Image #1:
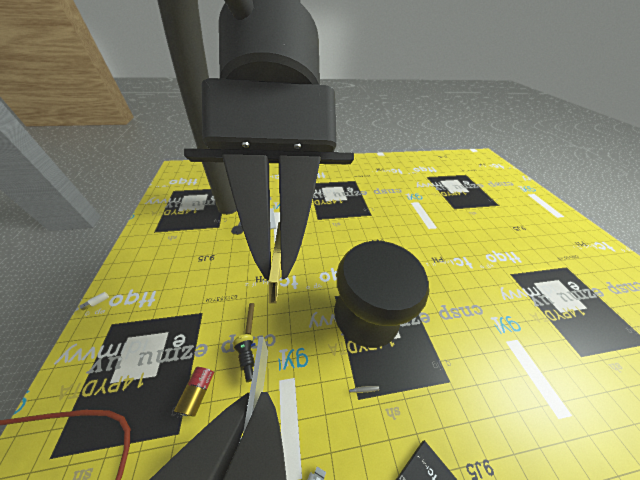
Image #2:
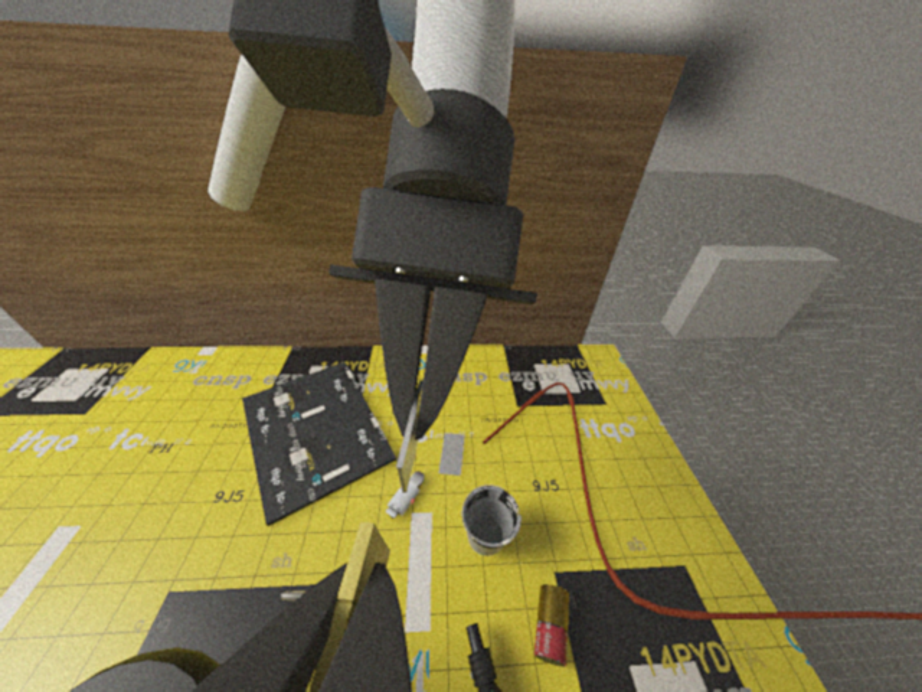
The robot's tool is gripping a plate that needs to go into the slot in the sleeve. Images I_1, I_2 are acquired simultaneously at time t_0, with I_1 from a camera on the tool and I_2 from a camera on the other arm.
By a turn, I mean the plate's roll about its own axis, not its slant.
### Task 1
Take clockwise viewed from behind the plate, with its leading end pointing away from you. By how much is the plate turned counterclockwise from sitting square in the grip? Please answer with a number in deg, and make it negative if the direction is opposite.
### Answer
-5
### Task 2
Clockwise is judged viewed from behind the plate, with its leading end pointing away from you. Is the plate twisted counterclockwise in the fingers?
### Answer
No
